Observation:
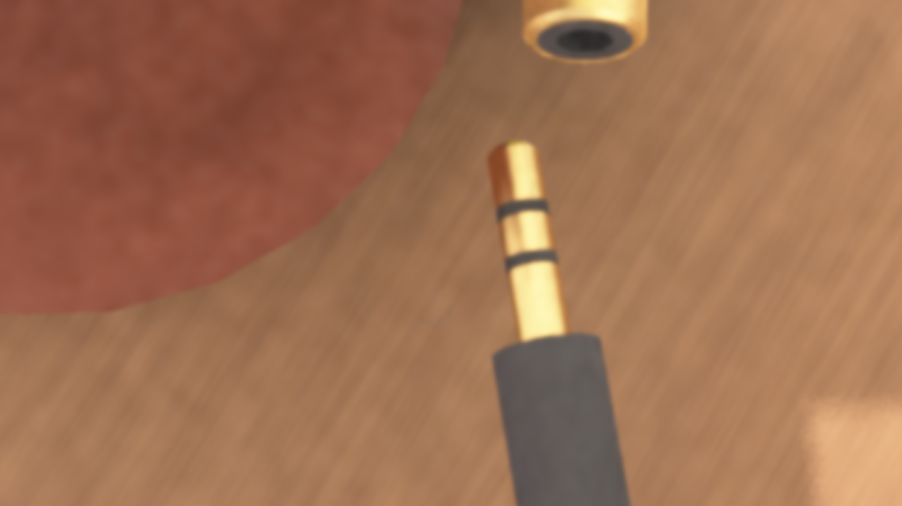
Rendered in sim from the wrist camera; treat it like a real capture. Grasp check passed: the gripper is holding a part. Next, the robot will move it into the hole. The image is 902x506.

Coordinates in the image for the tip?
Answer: [511, 147]

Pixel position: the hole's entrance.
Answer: [585, 40]

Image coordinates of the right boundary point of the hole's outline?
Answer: [613, 40]

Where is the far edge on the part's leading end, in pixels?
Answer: [511, 153]

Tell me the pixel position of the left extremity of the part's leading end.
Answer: [493, 150]

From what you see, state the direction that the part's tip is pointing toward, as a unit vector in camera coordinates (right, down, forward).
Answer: [-0.17, -0.97, 0.19]

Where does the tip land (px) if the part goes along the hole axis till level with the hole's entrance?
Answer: [511, 53]

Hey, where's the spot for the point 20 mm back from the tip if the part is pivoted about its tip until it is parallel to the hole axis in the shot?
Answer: [509, 442]

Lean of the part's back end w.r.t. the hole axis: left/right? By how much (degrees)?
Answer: right, 10°

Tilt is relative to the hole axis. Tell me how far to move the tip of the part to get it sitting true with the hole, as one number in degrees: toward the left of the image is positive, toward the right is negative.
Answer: -10°

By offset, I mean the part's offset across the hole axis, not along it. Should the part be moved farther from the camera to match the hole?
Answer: No

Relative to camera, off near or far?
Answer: Far

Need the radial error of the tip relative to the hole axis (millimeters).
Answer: 5 mm
